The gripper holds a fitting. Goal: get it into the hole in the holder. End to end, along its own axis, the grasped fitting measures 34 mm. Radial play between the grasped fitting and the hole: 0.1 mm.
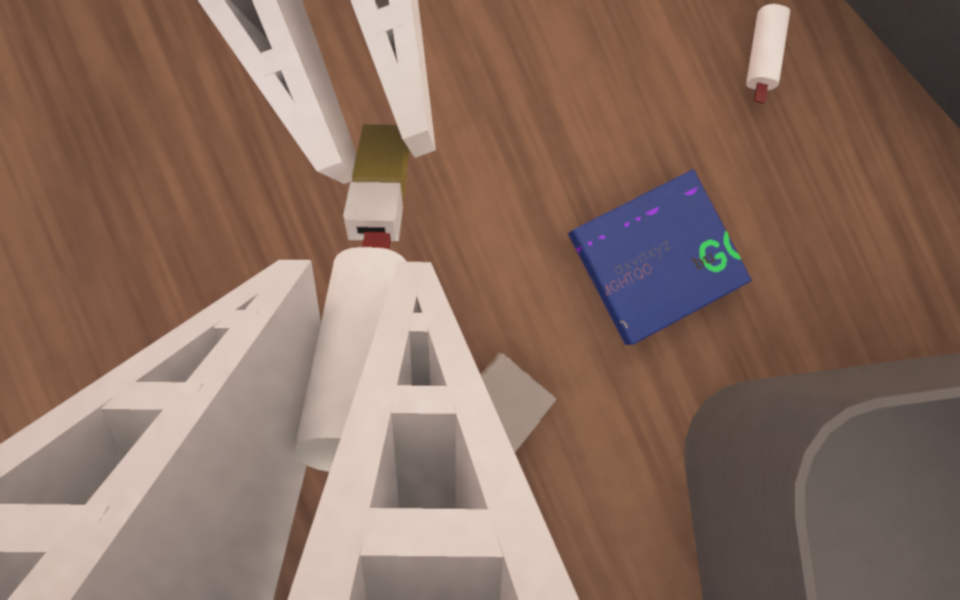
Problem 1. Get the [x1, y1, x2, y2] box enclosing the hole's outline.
[357, 227, 385, 234]

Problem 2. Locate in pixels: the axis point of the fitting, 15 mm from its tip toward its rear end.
[365, 317]

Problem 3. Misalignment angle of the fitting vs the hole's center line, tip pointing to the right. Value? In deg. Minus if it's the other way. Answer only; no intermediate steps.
0

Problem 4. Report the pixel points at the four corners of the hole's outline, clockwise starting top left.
[357, 227], [384, 227], [385, 234], [358, 233]

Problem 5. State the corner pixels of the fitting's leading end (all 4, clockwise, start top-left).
[364, 232], [390, 232], [391, 238], [365, 237]

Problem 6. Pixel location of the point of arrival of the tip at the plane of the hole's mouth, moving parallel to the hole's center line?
[378, 229]

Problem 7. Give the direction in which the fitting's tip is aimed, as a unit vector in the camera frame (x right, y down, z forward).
[0.00, -0.78, 0.62]

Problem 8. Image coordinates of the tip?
[377, 235]

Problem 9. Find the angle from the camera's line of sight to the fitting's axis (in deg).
46

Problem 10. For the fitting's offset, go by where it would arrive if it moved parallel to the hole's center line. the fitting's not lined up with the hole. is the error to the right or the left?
to the right

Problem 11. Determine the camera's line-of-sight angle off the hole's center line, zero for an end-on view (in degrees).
46

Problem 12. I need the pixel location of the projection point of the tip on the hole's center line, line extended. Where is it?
[370, 236]

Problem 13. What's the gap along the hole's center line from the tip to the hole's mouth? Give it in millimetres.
1.2 mm

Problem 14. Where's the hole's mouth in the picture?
[371, 230]
